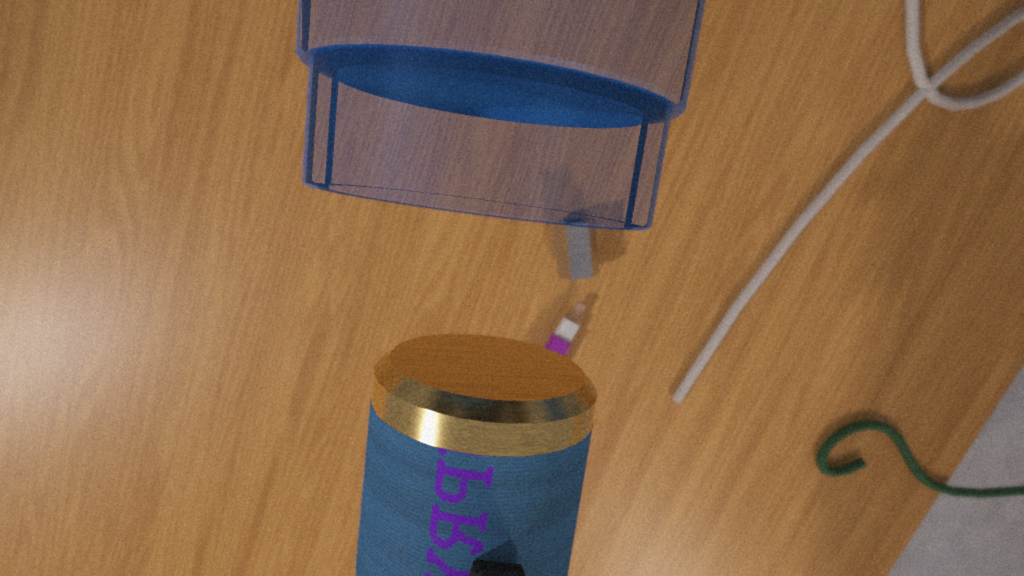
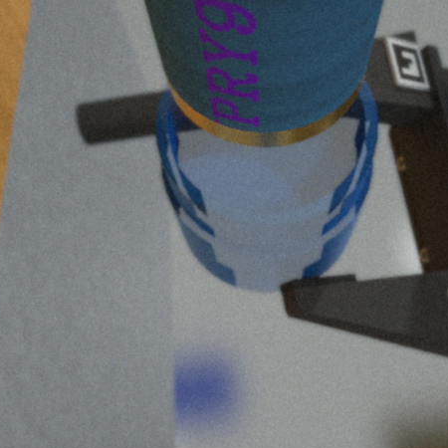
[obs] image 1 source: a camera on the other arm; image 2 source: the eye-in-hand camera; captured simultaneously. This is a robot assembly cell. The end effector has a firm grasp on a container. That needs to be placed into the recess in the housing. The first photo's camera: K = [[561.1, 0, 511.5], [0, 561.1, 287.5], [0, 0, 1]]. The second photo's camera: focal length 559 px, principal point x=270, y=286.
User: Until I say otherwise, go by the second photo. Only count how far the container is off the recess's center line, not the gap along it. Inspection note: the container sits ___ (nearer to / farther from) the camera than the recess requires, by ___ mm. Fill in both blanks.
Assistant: Nearer to, 3.8 mm
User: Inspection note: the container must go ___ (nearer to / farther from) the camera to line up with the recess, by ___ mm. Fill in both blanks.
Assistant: Farther from, 3.8 mm
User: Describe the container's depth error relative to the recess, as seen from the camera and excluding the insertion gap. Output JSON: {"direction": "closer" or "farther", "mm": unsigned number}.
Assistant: {"direction": "closer", "mm": 3.8}
